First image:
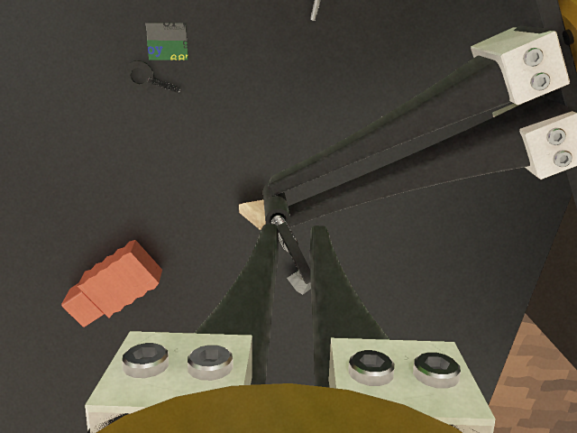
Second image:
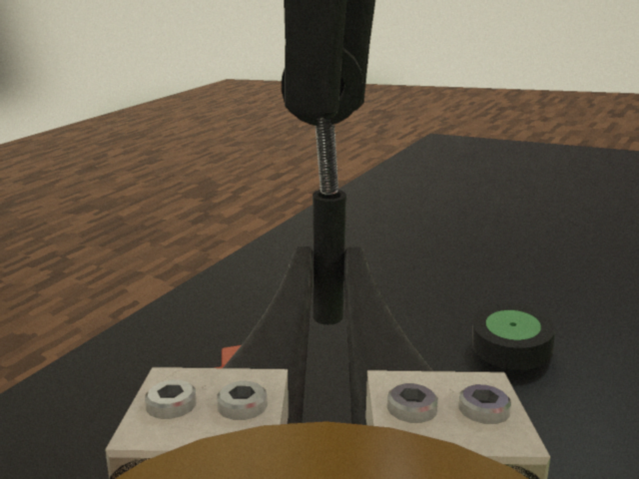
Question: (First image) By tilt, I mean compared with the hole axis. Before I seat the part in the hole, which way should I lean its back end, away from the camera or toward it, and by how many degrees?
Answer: Toward the camera, by 2 degrees.
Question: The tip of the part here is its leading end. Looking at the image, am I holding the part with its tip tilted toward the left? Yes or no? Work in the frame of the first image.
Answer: Yes
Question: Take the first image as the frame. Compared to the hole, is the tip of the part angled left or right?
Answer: Left.
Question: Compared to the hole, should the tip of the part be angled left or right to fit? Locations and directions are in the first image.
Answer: Right.
